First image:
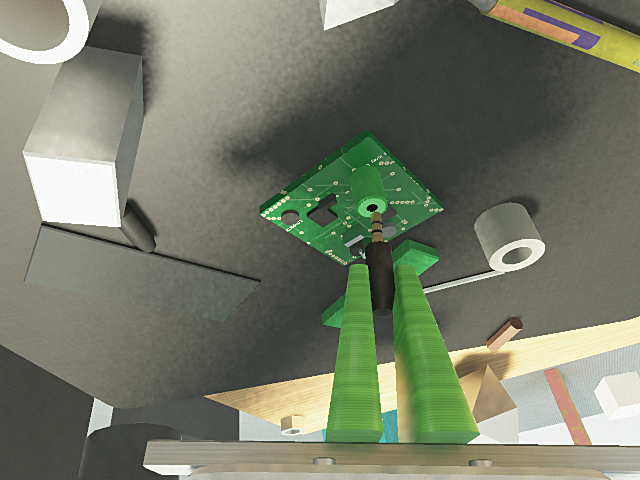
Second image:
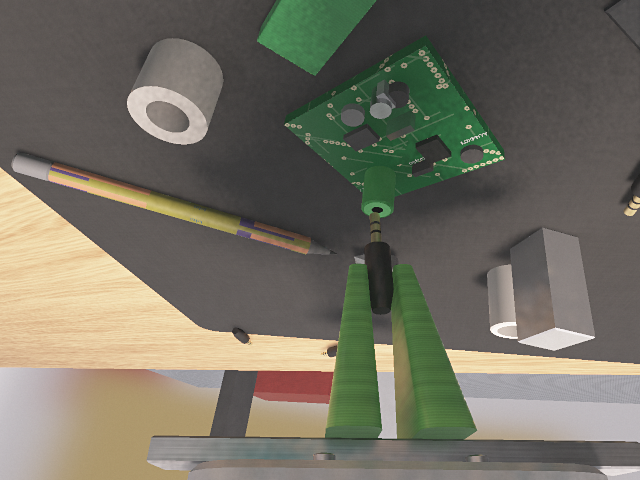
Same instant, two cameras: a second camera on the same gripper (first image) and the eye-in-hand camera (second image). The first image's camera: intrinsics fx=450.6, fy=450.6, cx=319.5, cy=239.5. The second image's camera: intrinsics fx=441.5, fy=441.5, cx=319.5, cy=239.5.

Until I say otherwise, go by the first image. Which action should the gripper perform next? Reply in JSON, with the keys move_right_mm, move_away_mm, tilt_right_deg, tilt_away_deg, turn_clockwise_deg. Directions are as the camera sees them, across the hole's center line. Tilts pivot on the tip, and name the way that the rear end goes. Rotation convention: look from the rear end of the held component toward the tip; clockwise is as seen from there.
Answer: {"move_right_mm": -0.7, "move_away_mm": -0.7, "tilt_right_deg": 8, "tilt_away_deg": -3, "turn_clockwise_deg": 0}
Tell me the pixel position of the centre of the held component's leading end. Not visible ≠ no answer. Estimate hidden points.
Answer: (375, 213)
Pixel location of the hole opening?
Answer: (372, 207)
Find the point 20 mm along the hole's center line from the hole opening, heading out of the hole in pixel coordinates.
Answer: (383, 255)
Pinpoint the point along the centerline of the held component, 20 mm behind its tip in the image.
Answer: (379, 264)
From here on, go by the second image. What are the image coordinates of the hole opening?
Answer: (377, 209)
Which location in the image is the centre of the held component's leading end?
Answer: (374, 214)
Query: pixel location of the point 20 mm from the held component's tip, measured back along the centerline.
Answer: (378, 264)
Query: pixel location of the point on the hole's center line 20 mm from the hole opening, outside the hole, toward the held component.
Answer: (373, 261)
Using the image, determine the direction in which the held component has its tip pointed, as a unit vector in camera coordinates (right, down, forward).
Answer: [0.01, -0.83, 0.55]
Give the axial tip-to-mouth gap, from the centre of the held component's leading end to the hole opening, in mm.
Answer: 2 mm
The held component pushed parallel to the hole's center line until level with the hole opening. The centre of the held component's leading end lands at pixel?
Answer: (374, 208)
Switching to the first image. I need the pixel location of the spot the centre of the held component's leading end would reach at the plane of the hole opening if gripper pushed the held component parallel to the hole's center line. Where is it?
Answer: (374, 208)
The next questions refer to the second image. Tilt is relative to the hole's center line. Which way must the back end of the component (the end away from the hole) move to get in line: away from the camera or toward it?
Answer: Away from the camera
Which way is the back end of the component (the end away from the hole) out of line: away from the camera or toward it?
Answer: Toward it
